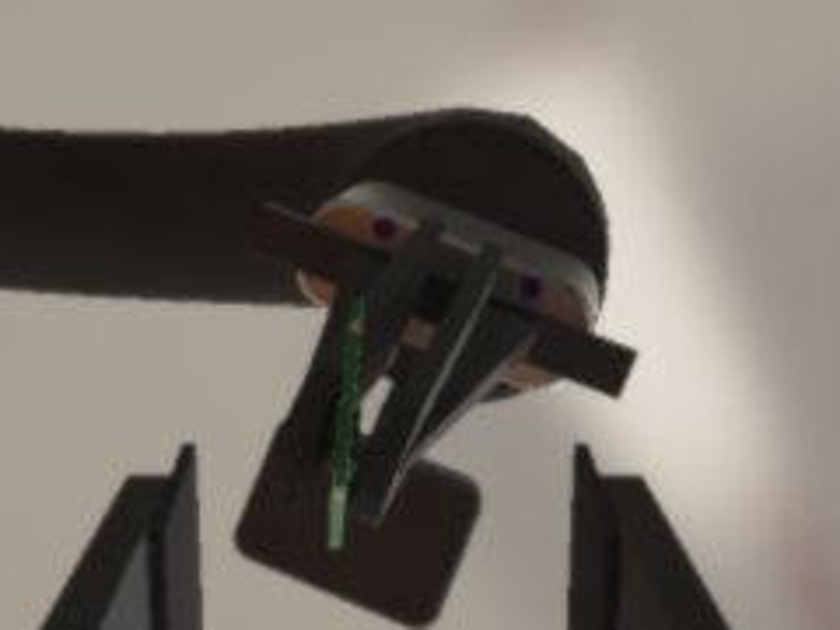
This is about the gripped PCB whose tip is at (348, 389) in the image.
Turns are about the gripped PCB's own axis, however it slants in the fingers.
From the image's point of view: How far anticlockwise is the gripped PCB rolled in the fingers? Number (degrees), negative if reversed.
17
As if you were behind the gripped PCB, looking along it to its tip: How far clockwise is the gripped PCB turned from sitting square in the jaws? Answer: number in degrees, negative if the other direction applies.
17
